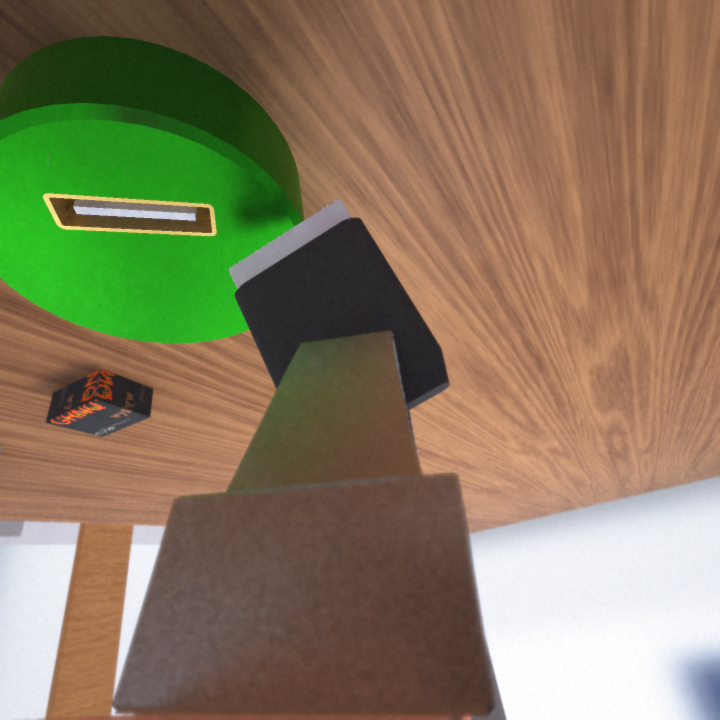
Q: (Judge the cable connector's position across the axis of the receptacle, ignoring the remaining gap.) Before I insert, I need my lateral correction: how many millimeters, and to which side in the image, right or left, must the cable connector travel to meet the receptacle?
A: 30.2 mm, left

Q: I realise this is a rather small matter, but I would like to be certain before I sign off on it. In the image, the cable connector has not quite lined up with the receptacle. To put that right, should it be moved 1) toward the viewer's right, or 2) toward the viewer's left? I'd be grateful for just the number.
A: 2

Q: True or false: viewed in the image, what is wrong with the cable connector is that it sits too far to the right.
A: True

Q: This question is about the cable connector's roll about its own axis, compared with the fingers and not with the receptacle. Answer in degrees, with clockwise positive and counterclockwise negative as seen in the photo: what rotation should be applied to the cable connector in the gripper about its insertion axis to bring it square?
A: +14°

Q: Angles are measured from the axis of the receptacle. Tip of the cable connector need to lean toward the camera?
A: No

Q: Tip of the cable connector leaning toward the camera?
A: Yes

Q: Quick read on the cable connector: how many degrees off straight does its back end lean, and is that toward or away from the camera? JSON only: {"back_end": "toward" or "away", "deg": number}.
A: {"back_end": "away", "deg": 3}

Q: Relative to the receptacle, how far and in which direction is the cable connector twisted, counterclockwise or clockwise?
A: It's twisted 31° counterclockwise.

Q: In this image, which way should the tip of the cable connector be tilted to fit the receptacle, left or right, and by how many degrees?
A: Right, 20 degrees

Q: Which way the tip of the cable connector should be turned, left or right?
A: It should be turned to the right.
